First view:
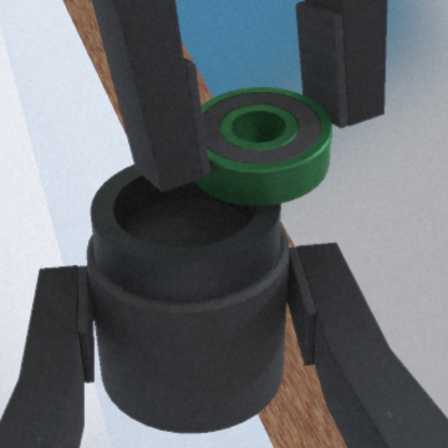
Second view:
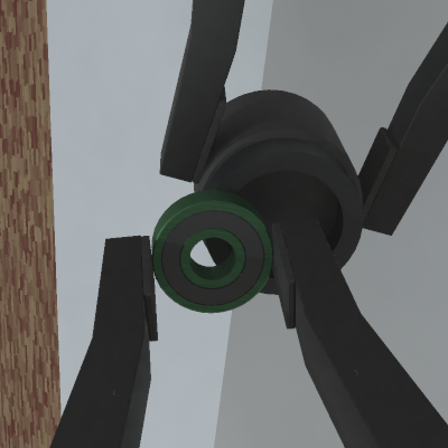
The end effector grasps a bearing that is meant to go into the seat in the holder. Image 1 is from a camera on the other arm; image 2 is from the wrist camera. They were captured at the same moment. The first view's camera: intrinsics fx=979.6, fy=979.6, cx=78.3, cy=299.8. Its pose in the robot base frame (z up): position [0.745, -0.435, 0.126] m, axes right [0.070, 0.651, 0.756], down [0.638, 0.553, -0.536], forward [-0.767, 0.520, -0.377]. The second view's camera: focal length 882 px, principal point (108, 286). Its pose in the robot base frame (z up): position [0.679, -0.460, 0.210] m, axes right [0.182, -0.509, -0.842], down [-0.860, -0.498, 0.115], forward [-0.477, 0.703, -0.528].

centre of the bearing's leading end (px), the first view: (257, 161)
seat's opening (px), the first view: (184, 204)
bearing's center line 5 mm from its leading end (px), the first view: (258, 136)
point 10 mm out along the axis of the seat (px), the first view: (182, 152)
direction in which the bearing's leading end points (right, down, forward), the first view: [0.11, 0.70, 0.70]
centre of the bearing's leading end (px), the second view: (210, 245)
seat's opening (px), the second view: (282, 226)
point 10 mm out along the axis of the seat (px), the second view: (288, 248)
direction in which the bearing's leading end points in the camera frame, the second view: [0.03, -0.40, 0.92]
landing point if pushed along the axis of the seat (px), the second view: (209, 240)
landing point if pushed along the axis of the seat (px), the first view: (257, 173)
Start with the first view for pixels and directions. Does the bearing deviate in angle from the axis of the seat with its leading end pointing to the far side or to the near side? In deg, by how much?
5° to the far side
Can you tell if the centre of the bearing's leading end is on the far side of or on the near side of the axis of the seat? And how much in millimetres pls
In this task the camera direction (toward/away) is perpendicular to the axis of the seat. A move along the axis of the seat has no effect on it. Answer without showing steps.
8 mm to the far side
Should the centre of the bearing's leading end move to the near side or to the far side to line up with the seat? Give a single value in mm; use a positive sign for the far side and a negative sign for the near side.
-8
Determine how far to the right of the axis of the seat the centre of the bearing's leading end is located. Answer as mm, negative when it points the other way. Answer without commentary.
+12
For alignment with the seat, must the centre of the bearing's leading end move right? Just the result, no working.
no
